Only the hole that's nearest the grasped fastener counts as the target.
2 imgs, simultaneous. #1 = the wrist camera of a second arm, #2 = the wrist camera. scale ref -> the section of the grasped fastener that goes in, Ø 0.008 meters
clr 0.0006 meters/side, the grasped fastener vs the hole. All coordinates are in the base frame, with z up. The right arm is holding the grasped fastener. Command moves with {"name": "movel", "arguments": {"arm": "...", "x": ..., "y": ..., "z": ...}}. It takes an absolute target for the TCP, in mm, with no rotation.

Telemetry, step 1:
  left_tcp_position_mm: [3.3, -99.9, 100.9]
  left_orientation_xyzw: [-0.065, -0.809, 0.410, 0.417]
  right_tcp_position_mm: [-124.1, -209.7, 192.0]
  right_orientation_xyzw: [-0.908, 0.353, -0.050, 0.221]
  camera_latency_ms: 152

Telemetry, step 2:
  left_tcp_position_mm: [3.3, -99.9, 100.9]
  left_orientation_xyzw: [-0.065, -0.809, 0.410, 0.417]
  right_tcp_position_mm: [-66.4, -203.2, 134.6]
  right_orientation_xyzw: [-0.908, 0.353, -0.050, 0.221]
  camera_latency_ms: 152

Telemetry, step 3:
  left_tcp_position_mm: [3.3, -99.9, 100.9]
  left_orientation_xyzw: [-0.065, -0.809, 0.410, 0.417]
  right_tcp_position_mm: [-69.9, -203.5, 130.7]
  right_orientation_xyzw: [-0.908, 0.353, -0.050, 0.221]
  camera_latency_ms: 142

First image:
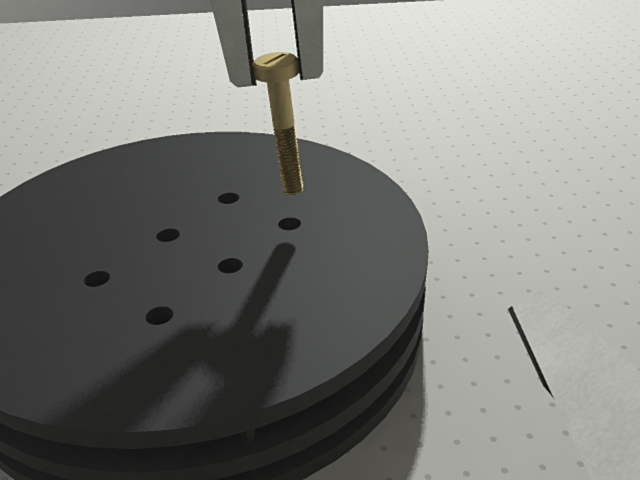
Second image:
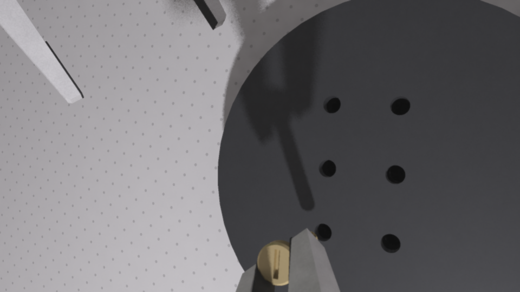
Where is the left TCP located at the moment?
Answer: [3.3, -99.9, 100.9]

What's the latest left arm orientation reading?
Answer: [-0.065, -0.809, 0.410, 0.417]
